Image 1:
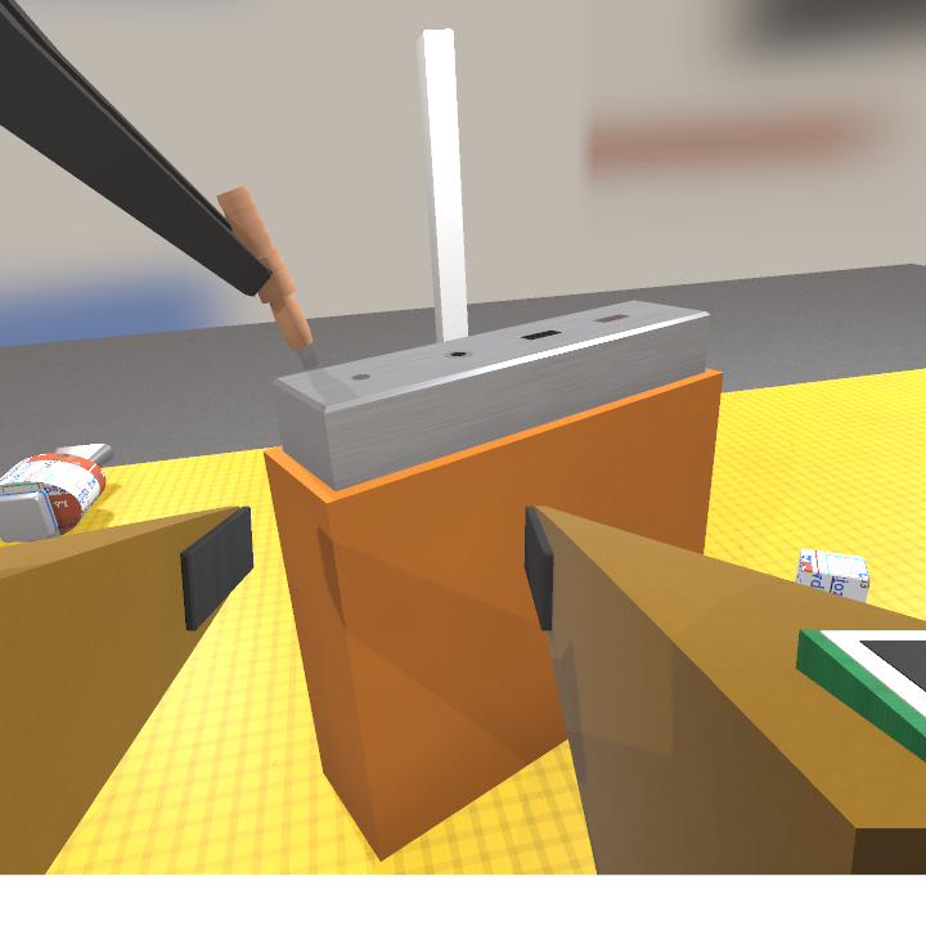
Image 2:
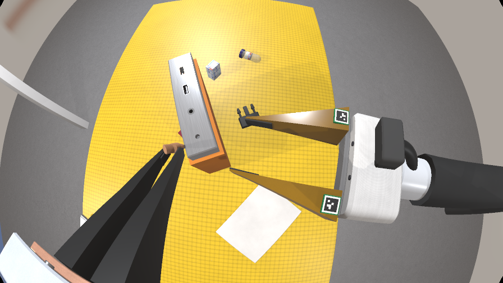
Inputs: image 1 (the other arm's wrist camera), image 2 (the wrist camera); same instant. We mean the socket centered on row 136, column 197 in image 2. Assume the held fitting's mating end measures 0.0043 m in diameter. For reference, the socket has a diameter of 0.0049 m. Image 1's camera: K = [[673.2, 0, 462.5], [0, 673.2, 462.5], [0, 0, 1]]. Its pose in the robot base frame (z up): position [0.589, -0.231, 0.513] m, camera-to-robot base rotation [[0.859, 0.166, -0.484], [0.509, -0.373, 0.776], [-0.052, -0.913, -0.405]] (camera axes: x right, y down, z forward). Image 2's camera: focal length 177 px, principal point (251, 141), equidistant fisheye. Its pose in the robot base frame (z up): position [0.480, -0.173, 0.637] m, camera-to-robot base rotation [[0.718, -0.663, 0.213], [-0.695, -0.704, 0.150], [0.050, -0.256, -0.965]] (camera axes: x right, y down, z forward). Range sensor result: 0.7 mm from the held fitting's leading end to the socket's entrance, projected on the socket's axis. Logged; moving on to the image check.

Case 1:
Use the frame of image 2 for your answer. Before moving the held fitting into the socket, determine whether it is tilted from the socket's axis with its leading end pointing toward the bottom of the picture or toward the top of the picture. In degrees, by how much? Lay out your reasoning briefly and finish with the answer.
Leading end at (183, 146)
30 mm back along its center line: (172, 148)
If it were straight, that would be at (173, 138)
The difference has a component of 9.4 px toward the bottom of the picture
At about 1.14 px/mm, that's 9.4 / 1.14 = 8.2 mm
Its back end leans asin(8.2 / 30) = 16° that way, so its leading end points toward the top of the picture
Answer: up, 16 deg
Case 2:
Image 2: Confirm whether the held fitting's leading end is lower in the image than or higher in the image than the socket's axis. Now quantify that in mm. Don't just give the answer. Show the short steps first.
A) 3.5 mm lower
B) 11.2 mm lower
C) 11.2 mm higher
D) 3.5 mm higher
Leading end at (183, 146), socket at (197, 136)
Gap along the axis ≈ 0.7 mm
Pushed straight in, it lands at (183, 146)
Its miss has a component of 10.6 px toward the bottom of the picture
Scale that way ≈ 0.95 px/mm
Offset = 10.6 / 0.95 = 11.2 mm
Answer: B
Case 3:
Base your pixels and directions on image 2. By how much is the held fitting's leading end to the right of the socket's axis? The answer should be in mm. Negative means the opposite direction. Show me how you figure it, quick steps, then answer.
Leading end at (183, 146), socket at (197, 136)
Gap along the axis ≈ 0.7 mm
Pushed straight in, it lands at (183, 146)
Its miss has a component of 12.7 px to the left
Scale that way ≈ 0.92 px/mm
Offset = 12.7 / 0.92 = 13.8 mm
Answer: -13.8
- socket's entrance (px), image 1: (360, 377)
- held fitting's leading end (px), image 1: (311, 365)
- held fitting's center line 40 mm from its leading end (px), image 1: (242, 214)
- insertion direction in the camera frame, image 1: [0.05, 0.91, 0.40]
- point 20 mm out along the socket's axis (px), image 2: (192, 130)
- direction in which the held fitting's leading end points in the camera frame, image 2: [-0.04, -0.02, 1.00]
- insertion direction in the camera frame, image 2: [-0.05, 0.26, 0.97]
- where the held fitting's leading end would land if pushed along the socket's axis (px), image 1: (312, 368)
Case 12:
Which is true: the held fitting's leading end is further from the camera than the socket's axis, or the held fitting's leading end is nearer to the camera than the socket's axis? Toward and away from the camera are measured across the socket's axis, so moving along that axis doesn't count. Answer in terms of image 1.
further
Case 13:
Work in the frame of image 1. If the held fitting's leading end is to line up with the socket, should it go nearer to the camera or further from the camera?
nearer
